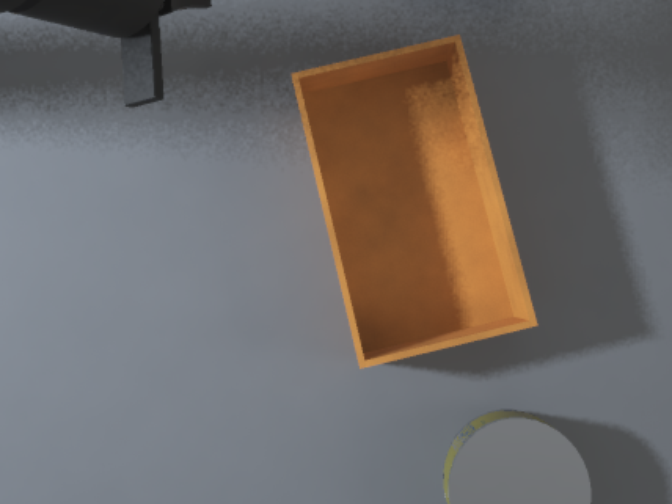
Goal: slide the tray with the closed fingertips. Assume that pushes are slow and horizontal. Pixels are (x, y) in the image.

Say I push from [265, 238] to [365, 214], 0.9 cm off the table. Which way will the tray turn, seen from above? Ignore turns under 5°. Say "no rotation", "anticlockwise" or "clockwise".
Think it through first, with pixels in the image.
In the image, it goes mostly right.
The center of mass is at [407, 201].
The push's line passes through the center of mass.
Pushing right, through the center of mass, slides it with almost no turn.
Answer: no rotation
